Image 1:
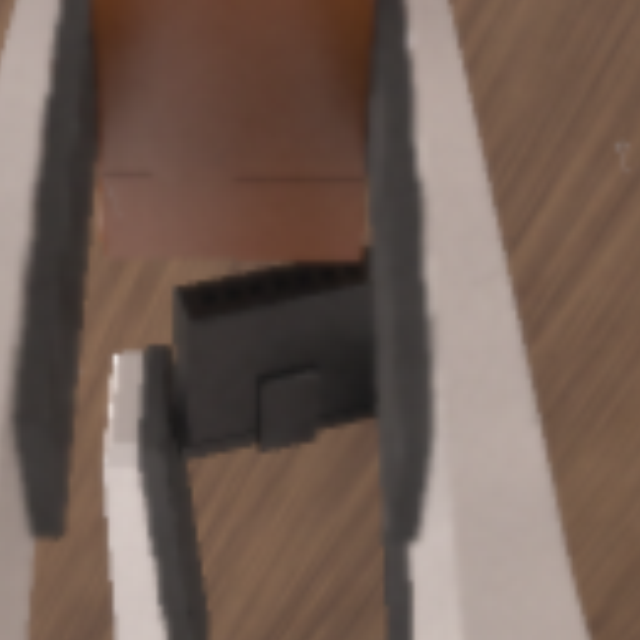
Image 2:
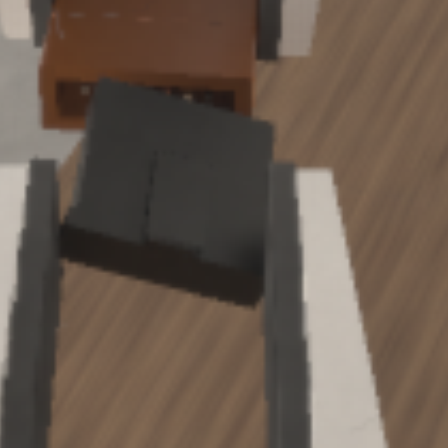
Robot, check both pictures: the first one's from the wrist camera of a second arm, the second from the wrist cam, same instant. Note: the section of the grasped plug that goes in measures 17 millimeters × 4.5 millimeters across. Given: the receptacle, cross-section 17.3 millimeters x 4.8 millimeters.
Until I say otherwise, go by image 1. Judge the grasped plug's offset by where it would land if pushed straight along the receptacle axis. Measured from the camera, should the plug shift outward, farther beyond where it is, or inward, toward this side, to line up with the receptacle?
Outward
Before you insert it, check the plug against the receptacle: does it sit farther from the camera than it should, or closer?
Closer
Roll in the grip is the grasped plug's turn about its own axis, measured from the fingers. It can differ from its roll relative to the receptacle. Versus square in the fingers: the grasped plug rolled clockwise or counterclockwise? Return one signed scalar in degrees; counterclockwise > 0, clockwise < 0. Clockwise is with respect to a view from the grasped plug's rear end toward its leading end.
-16
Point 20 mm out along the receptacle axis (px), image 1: [232, 402]
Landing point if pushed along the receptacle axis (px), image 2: [185, 86]
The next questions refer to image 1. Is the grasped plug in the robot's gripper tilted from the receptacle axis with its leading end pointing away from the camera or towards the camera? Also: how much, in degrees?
Towards, 8°
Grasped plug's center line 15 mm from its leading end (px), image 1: [276, 396]
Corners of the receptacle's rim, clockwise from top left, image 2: [55, 79], [234, 90], [233, 129], [57, 117]
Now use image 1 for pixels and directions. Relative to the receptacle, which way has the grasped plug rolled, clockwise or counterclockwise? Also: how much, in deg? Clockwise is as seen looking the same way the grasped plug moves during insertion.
Clockwise, 17°
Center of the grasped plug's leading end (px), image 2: [181, 113]
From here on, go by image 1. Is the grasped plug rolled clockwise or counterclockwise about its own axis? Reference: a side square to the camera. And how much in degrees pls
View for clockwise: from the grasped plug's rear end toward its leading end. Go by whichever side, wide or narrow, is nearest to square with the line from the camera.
Clockwise, 18°
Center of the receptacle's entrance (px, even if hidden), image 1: [232, 227]
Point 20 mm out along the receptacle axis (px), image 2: [120, 251]
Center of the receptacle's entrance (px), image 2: [144, 104]
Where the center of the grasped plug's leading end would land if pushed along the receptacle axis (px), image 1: [281, 247]
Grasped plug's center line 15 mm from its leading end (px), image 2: [165, 240]
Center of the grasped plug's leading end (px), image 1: [280, 283]
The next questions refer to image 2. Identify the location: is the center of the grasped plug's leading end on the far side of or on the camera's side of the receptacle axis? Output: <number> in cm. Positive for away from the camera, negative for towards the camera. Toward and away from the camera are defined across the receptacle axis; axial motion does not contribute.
-0.29
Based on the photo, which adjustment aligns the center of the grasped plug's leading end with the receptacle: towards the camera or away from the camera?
Away
